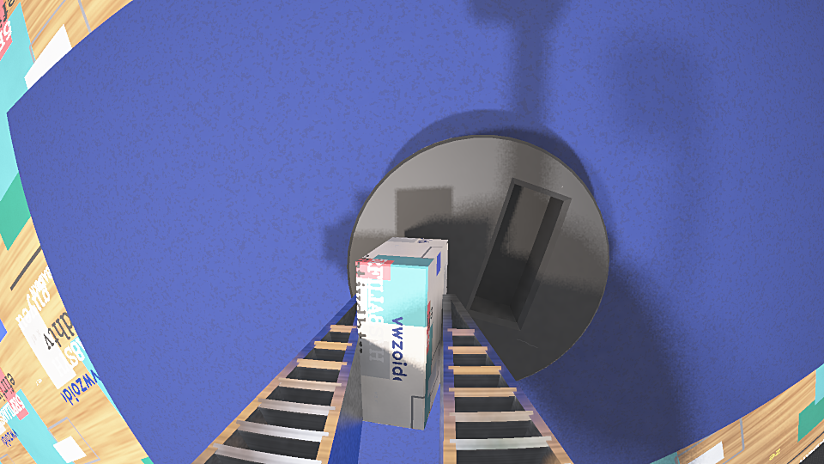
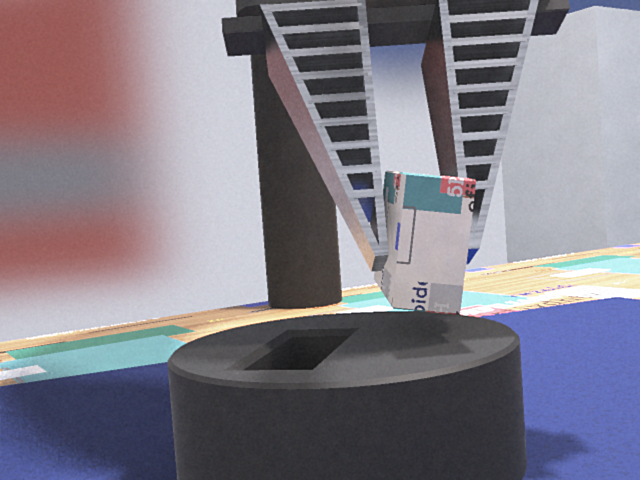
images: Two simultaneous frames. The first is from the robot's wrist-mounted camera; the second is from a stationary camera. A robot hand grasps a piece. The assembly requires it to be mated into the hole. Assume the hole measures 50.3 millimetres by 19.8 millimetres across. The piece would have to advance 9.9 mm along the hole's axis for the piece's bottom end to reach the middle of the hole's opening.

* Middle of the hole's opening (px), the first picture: (517, 258)
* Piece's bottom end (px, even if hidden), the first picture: (419, 307)
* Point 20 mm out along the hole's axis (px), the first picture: (529, 275)
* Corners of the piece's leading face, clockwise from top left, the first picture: (394, 238), (446, 240), (442, 370), (394, 365)
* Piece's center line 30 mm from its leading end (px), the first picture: (397, 342)
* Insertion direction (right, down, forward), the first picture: [0.06, -0.21, 0.98]
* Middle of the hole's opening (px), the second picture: (298, 347)
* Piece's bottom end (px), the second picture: (412, 295)
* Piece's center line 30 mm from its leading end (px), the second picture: (423, 198)
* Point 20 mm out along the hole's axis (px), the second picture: (293, 277)
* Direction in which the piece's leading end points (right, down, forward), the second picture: [-0.10, 0.99, 0.10]
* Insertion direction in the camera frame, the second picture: [0.07, 1.00, 0.06]
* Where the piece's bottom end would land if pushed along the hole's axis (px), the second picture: (414, 327)
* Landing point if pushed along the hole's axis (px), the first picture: (420, 297)

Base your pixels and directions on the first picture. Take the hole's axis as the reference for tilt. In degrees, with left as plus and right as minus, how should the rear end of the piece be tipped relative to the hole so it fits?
-8.6°

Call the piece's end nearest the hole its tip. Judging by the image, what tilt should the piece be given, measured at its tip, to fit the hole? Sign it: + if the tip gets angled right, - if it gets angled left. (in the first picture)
-8.6°

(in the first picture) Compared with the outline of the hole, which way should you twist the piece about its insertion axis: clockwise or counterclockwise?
Twist it clockwise.

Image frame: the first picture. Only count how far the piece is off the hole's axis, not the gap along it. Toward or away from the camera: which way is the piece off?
Away from the camera

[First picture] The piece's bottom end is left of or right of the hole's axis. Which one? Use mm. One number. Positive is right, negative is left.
-38.5

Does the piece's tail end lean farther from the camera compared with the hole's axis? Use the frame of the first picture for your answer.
No

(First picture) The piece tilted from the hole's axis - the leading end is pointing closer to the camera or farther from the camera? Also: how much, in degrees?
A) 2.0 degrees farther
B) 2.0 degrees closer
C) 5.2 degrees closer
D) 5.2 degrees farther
D

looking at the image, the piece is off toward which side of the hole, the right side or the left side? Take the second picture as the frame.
the right side

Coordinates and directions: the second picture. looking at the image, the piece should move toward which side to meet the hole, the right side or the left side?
the left side
